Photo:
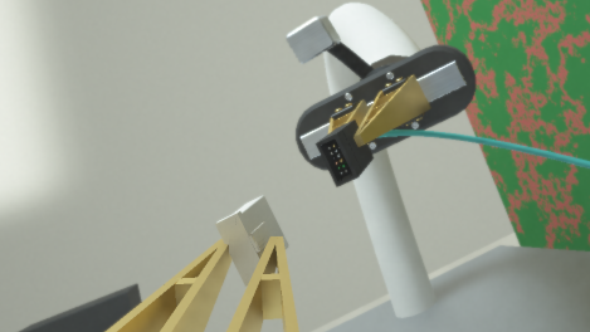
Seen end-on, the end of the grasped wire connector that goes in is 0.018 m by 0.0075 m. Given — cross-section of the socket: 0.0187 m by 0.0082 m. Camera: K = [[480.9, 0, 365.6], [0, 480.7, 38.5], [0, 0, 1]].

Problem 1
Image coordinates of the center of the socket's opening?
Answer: (336, 160)
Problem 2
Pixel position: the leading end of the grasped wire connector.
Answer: (267, 224)
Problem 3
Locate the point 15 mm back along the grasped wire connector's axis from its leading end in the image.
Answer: (245, 246)
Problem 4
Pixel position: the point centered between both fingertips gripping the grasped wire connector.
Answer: (252, 246)
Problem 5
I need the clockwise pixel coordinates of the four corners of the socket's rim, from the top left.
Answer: (320, 145), (335, 138), (353, 175), (338, 182)
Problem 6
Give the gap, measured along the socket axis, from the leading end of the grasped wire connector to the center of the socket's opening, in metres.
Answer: 0.0686 m
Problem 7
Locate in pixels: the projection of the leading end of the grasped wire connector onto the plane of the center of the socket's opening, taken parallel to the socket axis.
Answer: (333, 162)
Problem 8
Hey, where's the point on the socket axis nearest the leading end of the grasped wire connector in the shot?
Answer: (271, 222)
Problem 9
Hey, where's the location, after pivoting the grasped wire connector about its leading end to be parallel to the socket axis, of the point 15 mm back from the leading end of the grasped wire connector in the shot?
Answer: (244, 246)
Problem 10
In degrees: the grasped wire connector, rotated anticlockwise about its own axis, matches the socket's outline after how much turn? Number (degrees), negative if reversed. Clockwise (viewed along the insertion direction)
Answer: -1
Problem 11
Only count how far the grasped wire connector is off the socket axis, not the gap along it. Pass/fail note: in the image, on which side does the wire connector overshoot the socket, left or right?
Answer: Left
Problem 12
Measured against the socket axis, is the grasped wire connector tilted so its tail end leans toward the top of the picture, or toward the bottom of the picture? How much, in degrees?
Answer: 0°
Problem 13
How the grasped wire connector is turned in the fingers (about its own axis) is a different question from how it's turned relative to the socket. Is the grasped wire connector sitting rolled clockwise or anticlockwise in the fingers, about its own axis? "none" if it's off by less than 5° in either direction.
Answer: Anticlockwise
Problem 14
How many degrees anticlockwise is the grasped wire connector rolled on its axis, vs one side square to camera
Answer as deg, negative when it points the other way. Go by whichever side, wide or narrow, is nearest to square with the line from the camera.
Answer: -16
